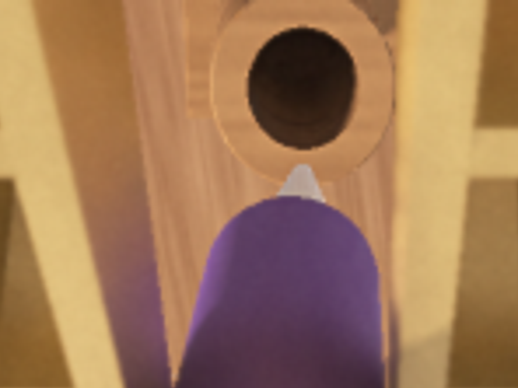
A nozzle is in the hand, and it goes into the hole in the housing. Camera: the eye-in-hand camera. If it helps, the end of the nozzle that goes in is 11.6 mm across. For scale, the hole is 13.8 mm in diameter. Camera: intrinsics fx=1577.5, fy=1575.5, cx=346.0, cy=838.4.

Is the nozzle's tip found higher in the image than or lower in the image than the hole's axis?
Lower
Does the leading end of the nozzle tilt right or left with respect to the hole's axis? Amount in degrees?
Right, 3°
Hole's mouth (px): (303, 89)
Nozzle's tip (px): (302, 173)
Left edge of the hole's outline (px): (246, 90)
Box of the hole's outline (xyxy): [247, 27, 359, 149]
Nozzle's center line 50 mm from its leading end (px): (290, 301)
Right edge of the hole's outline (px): (359, 89)
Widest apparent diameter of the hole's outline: 123 px
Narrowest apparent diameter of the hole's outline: 112 px
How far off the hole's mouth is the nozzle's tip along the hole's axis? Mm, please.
Can't tell exactly when looking along the axis: probably 0 to 22 mm. A side view would settle it.
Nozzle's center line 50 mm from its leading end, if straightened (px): (320, 301)
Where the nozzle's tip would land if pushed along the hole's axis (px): (299, 151)
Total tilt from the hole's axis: 3°
